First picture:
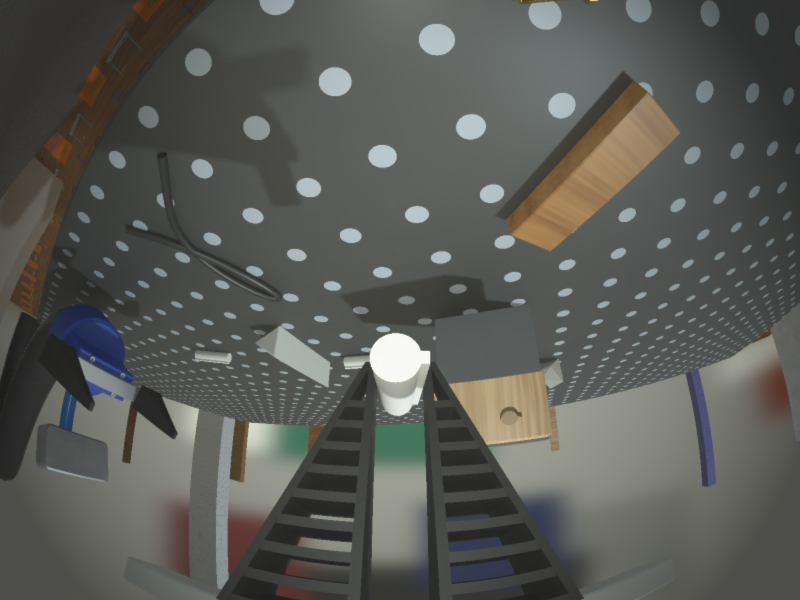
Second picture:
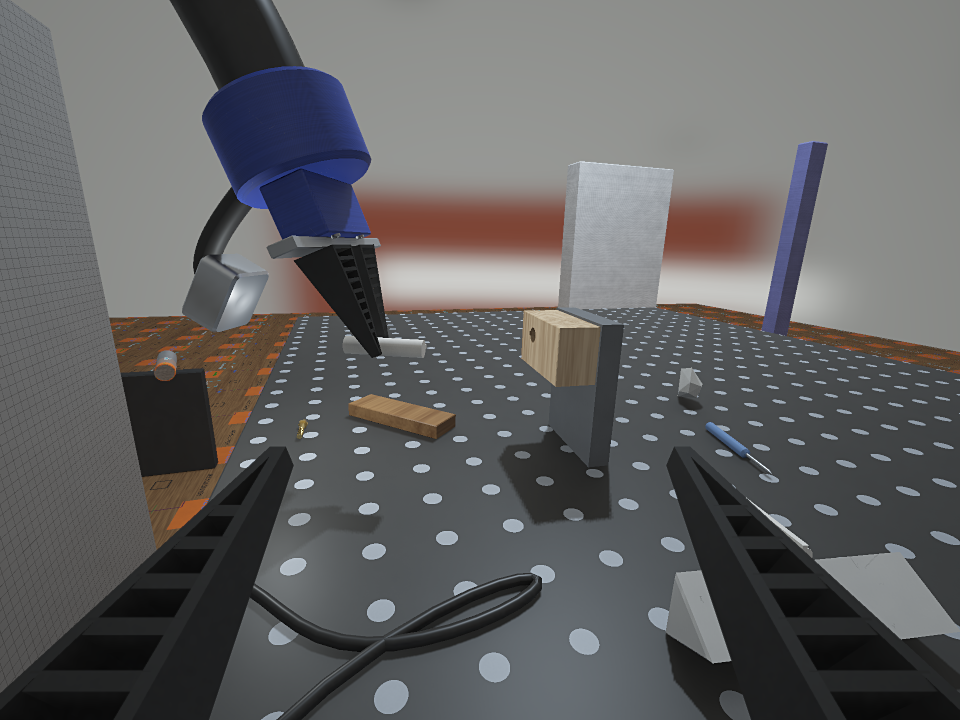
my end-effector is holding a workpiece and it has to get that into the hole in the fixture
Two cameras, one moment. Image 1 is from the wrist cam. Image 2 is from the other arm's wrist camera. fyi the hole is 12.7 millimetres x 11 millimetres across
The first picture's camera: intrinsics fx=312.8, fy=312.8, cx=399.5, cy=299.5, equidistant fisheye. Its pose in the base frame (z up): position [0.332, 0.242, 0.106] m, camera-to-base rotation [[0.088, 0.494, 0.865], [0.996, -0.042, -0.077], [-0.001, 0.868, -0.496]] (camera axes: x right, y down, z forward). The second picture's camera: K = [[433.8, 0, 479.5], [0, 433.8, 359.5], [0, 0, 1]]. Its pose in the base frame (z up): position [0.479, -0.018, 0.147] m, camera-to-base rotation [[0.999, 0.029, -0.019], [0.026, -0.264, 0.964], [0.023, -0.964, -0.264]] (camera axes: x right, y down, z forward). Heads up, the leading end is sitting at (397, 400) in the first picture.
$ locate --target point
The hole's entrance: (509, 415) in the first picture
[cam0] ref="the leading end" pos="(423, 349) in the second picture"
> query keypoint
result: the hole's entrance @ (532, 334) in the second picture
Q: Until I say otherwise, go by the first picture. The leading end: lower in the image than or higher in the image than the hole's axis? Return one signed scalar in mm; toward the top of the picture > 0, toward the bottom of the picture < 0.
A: -1.6
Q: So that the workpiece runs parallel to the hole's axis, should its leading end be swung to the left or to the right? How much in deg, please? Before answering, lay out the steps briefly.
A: Leading end at (397, 400)
30 mm back along its center line: (396, 379)
If it were straight, that would be at (359, 379)
The difference has a component of 35.1 px to the right
At about 3.51 px/mm, that's 35.1 / 3.51 = 10.0 mm
Its rear end leans asin(10.0 / 30) = 19° that way, so its leading end points to the left
Final answer: 19° right
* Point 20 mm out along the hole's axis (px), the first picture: (509, 411)
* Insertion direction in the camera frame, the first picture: [0.33, 0.47, 0.82]
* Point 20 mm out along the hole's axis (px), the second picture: (506, 335)
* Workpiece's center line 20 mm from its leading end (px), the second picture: (390, 347)
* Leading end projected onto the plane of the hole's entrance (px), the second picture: (553, 344)
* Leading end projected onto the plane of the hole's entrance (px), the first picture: (445, 425)
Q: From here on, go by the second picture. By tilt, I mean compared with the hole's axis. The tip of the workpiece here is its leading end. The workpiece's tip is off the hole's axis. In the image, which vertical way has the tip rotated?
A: Down
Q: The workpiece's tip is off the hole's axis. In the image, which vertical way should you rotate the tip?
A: Up
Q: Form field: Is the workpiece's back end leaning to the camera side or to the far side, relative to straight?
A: The back end leans 19° to the far side.
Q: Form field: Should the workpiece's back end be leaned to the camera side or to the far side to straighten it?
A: The back end should be leaned 19° to the camera side.
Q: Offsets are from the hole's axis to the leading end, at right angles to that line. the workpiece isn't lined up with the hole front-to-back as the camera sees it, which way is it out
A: forward, toward the camera
